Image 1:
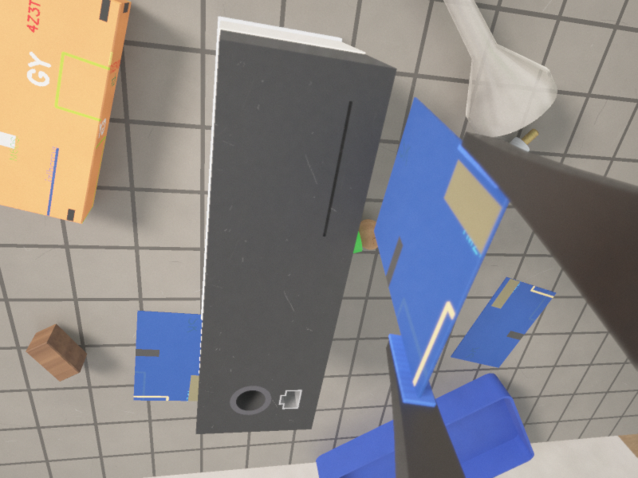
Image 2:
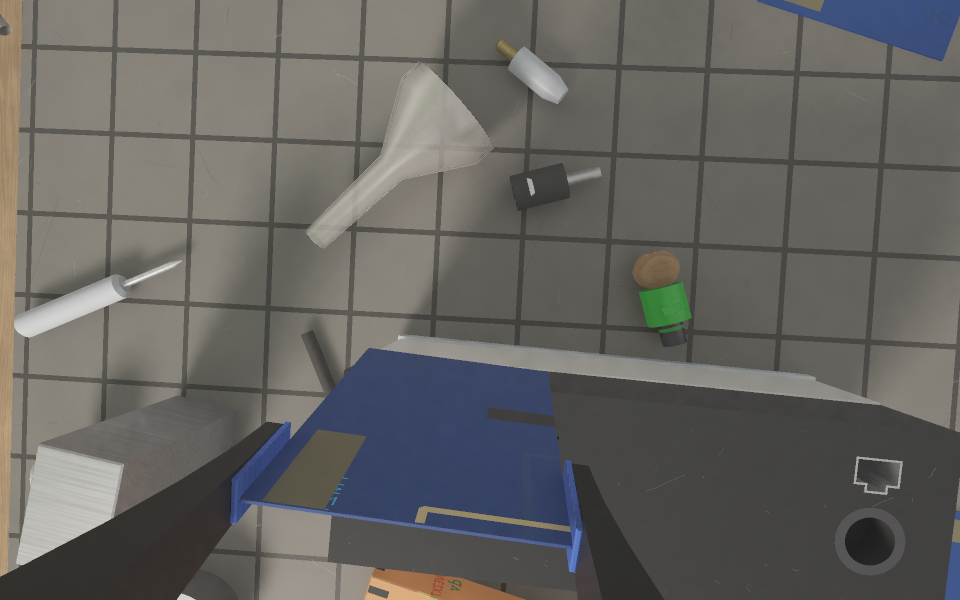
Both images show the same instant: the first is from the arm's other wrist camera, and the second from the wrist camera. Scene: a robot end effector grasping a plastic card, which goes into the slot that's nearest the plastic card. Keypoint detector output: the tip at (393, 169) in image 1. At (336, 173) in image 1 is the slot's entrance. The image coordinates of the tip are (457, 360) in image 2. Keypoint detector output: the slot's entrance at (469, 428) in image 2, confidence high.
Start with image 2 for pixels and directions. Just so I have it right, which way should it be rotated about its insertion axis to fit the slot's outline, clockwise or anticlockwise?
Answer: Anticlockwise
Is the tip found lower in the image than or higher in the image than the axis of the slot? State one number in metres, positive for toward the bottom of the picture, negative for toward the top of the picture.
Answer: -0.0212
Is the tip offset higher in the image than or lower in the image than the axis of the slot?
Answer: higher
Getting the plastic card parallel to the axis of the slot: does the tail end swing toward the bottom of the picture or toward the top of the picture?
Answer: up
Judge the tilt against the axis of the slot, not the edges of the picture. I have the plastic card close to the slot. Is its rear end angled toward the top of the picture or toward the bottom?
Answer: Bottom
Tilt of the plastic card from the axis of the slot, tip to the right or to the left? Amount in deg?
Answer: 0.2° right
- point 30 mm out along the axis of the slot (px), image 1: (356, 207)
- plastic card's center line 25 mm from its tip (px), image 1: (405, 194)
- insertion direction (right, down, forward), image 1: [-0.18, -0.48, 0.86]
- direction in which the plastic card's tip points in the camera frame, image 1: [-0.01, -0.48, 0.88]
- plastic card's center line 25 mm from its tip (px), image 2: (448, 390)
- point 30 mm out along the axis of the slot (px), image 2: (460, 458)
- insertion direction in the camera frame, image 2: [0.05, -0.03, 1.00]
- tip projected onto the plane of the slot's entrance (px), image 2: (458, 359)
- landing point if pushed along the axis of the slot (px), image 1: (391, 166)
